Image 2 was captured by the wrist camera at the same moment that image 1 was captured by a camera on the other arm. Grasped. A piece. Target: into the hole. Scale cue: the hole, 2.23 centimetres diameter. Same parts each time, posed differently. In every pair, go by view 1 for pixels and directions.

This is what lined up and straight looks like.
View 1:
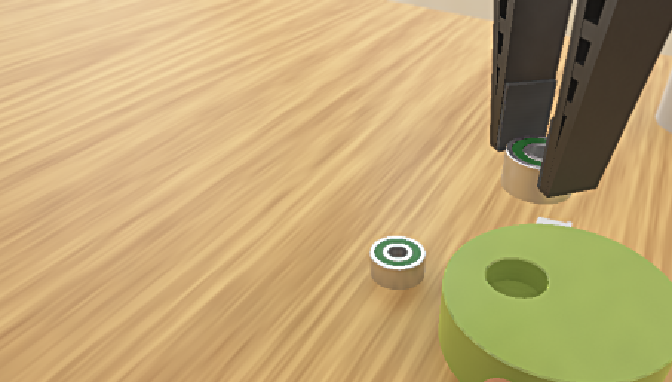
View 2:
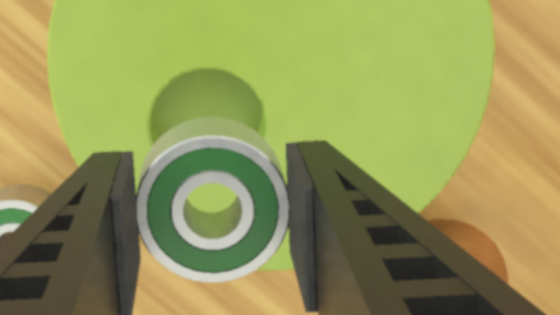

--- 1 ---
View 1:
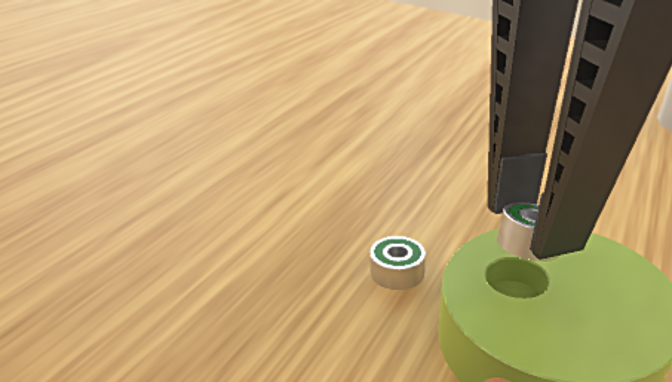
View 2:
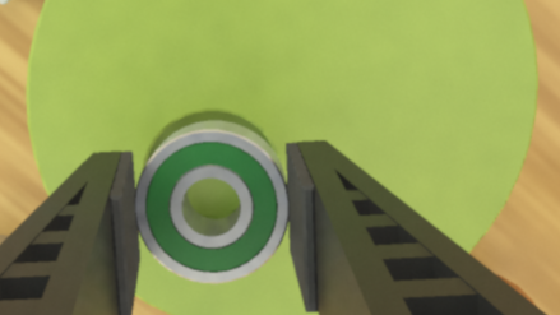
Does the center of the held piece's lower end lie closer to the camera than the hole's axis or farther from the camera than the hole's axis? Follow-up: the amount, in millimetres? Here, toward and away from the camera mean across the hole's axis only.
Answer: farther, 1.2 mm
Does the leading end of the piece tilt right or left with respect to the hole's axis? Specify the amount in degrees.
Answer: left, 4°
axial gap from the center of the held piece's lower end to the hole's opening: 12.6 mm

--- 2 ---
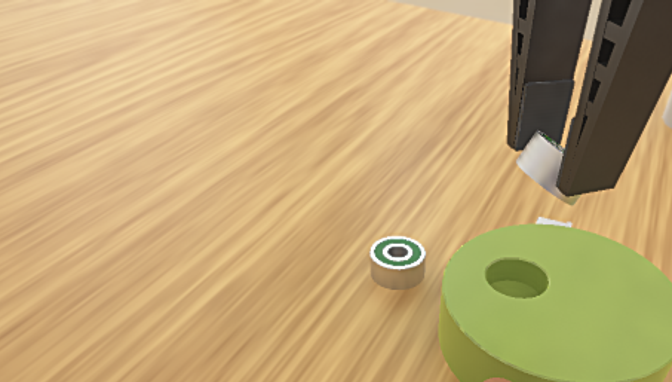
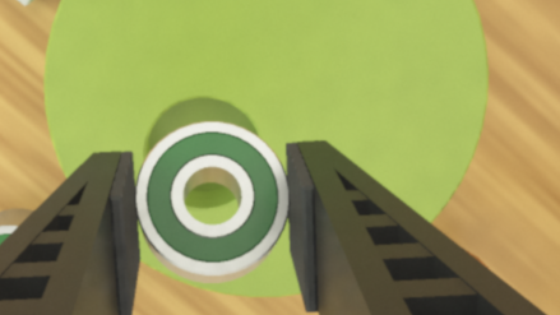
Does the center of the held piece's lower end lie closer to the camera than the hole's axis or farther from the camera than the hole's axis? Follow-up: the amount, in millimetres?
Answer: farther, 0.7 mm
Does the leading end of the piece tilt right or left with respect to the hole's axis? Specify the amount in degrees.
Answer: left, 25°
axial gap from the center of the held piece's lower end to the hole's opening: 35.5 mm

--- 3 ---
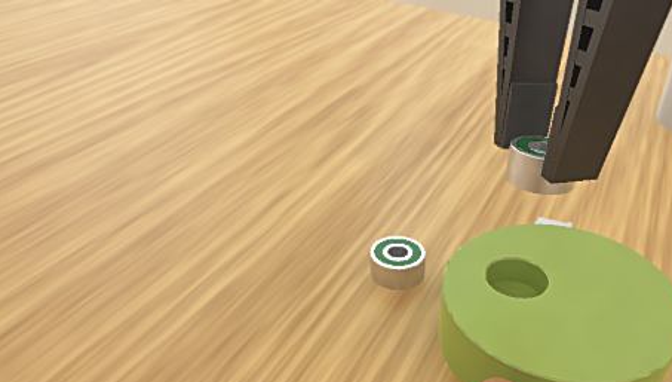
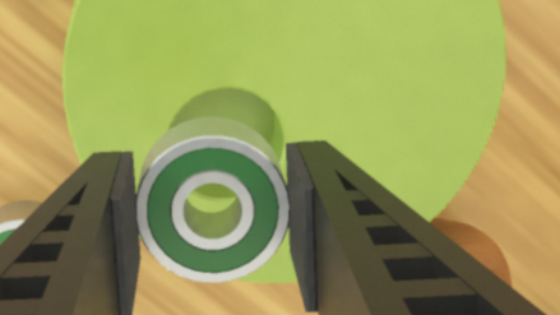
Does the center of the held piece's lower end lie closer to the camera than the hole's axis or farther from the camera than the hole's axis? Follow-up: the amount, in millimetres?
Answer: farther, 8.4 mm
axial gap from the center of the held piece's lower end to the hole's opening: 32.0 mm

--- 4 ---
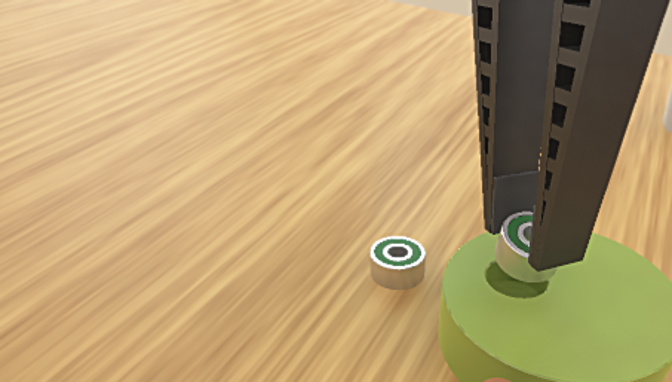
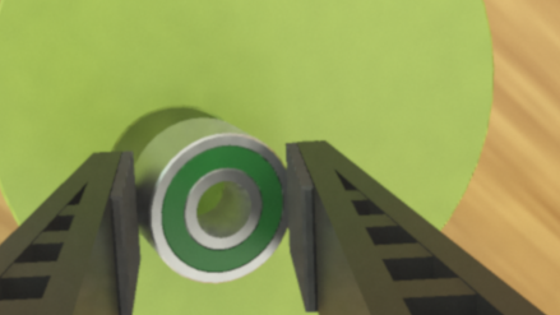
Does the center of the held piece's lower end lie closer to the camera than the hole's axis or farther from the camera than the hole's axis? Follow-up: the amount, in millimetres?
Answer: closer, 1.1 mm
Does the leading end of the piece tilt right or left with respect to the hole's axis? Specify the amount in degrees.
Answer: left, 7°
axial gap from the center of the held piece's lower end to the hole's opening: 9.2 mm

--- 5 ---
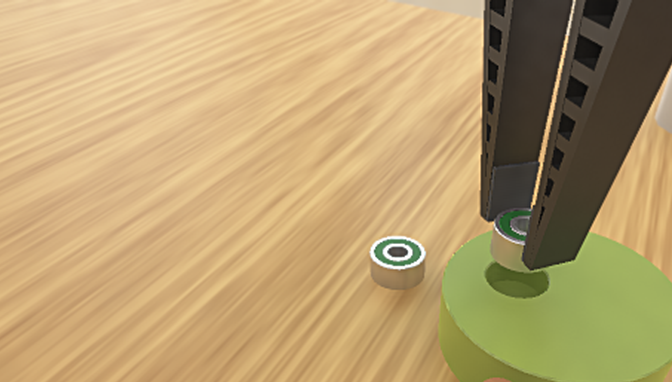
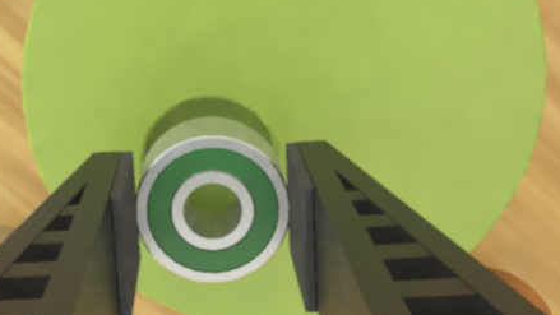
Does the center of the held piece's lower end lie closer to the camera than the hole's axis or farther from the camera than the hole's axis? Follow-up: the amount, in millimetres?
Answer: closer, 0.1 mm
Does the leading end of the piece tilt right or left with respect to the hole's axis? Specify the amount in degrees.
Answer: 0°
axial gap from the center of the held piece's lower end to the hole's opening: 10.2 mm
